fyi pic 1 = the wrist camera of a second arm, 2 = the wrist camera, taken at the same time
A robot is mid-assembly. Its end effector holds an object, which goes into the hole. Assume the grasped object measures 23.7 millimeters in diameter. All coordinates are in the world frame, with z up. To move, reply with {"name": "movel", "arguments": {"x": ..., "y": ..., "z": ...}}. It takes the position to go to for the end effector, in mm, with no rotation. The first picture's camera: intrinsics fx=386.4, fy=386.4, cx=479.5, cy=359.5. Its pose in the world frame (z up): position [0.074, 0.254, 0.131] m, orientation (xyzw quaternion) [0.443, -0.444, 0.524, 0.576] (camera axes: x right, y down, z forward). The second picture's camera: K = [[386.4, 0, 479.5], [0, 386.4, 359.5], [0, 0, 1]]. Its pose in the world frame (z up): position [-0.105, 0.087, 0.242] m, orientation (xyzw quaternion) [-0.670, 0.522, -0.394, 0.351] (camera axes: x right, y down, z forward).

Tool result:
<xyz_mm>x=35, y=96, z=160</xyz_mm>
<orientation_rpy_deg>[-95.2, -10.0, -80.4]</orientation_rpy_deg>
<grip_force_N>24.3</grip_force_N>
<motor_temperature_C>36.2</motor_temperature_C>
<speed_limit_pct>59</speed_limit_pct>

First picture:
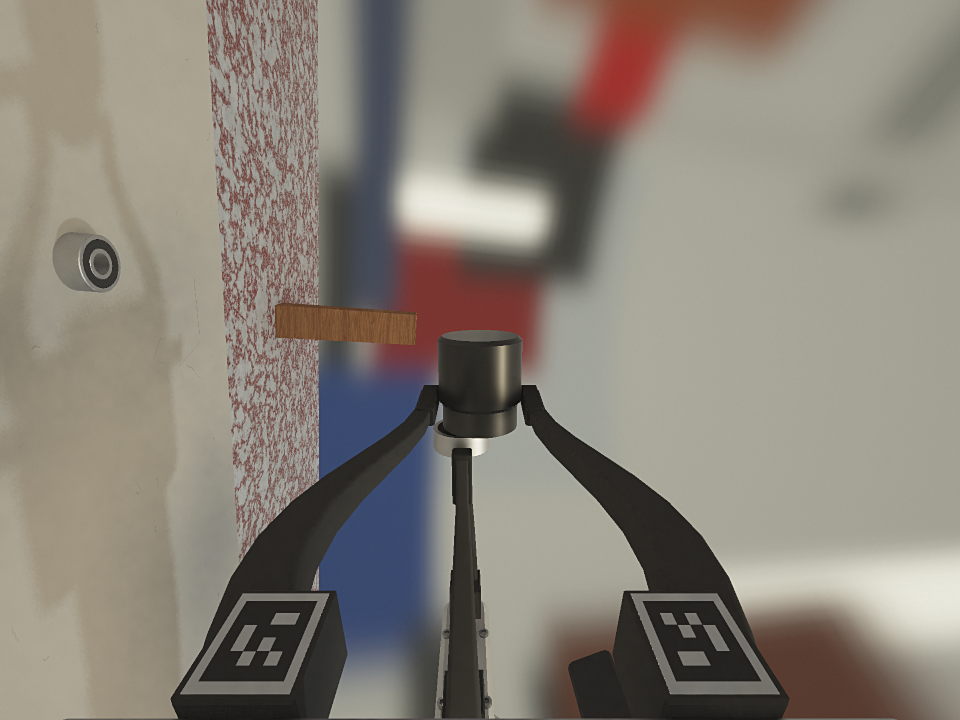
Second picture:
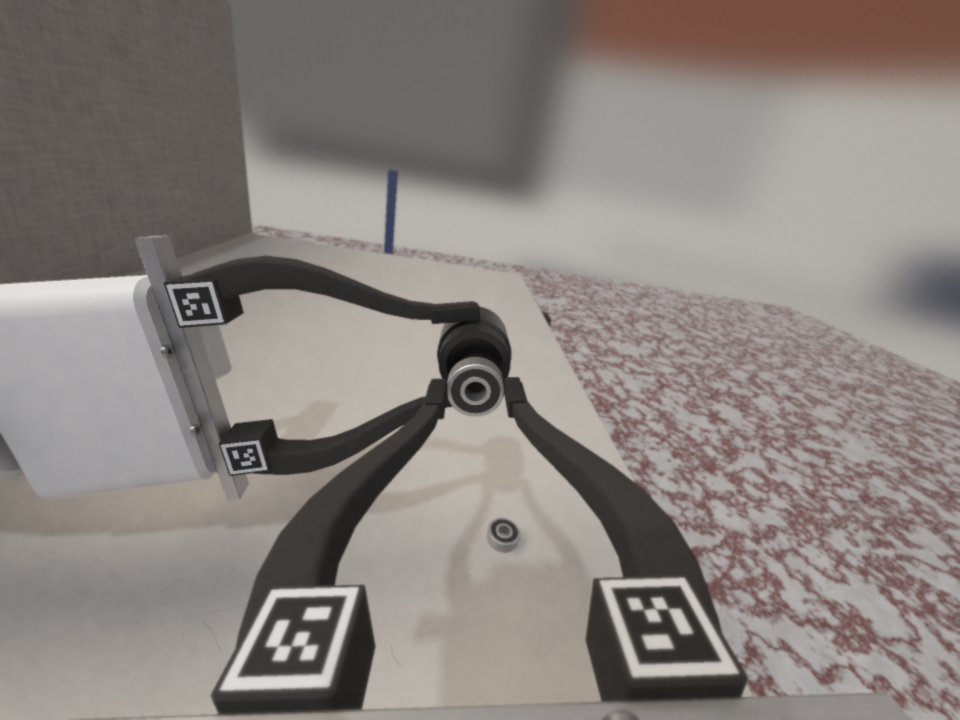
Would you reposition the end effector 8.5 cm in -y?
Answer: {"name": "movel", "arguments": {"x": 35, "y": 11, "z": 160}}

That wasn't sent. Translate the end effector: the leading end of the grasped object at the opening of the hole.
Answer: {"name": "movel", "arguments": {"x": 37, "y": 98, "z": 167}}
